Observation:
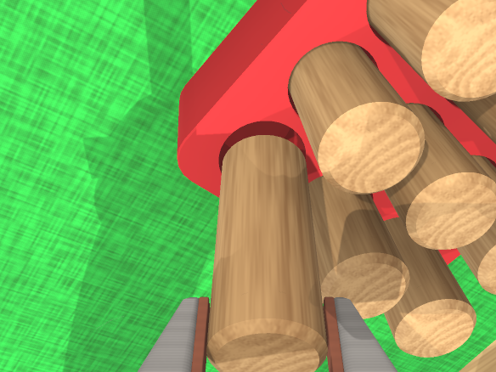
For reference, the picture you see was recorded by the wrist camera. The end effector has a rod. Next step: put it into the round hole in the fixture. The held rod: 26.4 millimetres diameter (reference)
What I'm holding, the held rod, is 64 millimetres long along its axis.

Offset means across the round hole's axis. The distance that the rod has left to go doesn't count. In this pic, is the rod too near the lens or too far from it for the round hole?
Too near

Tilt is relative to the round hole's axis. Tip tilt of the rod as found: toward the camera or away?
As found, the tip is tilted 6° toward the camera.

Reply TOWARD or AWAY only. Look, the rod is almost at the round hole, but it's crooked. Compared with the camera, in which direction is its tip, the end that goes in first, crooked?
TOWARD

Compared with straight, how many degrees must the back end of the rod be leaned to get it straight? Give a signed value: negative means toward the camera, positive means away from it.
-6°

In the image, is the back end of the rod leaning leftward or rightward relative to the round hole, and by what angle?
Leftward, 8°

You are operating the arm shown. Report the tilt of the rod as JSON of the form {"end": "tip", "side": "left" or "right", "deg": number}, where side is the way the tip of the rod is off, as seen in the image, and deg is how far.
{"end": "tip", "side": "right", "deg": 8}

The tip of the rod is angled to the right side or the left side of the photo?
It is angled to the right side.
